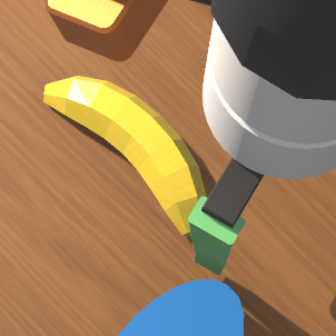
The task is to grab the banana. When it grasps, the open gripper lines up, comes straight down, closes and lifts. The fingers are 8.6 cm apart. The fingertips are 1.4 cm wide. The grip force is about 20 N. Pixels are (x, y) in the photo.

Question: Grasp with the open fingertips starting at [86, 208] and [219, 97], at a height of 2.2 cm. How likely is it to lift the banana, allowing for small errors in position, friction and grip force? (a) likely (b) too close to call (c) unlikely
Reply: b
